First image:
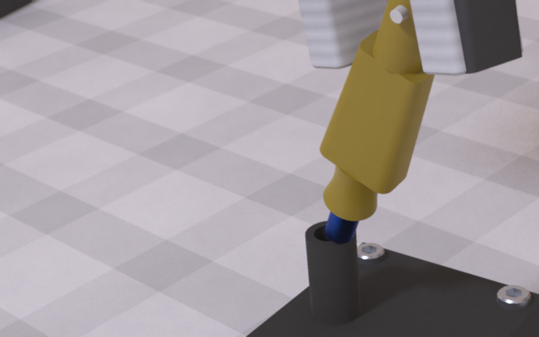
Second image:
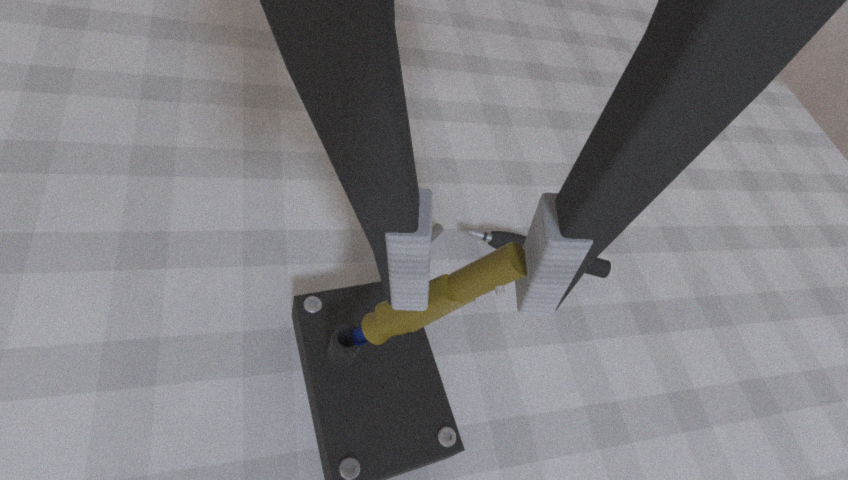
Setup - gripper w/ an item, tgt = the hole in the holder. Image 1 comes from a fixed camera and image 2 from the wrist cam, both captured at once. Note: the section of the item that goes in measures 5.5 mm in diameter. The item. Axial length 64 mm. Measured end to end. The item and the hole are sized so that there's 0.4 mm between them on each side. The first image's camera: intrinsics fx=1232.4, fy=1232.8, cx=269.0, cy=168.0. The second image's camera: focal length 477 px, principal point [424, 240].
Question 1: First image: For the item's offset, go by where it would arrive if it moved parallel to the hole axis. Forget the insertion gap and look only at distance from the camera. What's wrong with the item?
Too close to the camera.
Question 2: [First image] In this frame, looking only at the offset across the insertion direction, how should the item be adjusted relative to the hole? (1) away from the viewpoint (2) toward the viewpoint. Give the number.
1
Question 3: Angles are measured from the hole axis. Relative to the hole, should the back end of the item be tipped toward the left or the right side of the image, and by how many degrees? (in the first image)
Toward the left side, 14 degrees
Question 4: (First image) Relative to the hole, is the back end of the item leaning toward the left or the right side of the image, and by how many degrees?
Toward the right side, 14 degrees
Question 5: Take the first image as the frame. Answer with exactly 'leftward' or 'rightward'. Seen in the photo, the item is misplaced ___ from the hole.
rightward
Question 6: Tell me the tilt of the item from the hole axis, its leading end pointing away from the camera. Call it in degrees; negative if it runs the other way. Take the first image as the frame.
21
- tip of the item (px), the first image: [339, 232]
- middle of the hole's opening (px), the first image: [330, 233]
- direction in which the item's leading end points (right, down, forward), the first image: [-0.17, 0.66, 0.73]
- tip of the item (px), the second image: [356, 337]
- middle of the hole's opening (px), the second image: [347, 337]
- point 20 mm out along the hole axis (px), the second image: [357, 312]
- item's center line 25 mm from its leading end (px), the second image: [408, 312]
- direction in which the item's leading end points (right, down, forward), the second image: [-0.66, 0.41, 0.63]
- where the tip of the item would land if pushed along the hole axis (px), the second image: [356, 338]
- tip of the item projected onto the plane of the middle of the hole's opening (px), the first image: [339, 238]
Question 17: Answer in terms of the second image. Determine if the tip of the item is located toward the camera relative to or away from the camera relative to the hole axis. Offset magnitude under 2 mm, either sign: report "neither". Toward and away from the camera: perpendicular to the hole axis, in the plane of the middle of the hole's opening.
neither
